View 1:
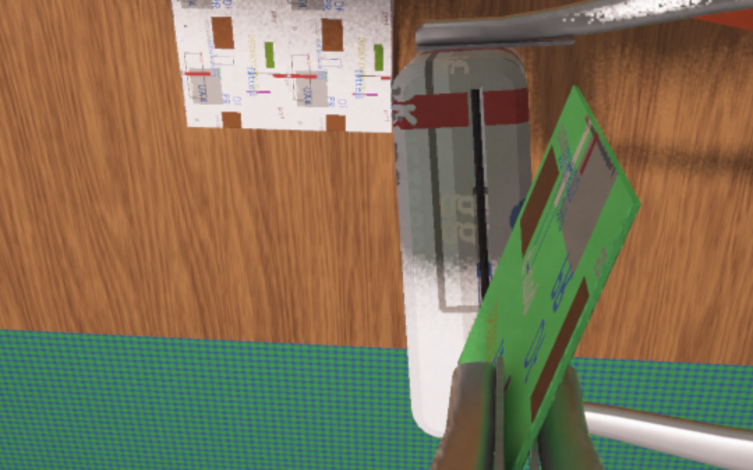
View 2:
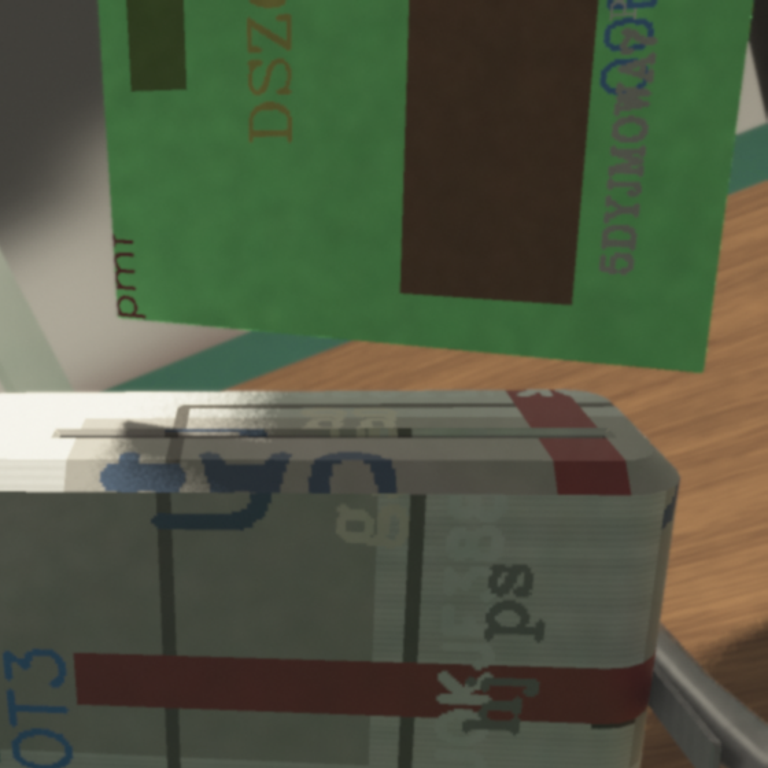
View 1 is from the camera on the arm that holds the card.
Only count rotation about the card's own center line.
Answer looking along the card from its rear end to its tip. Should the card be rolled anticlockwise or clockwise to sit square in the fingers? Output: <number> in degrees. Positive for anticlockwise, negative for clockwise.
23
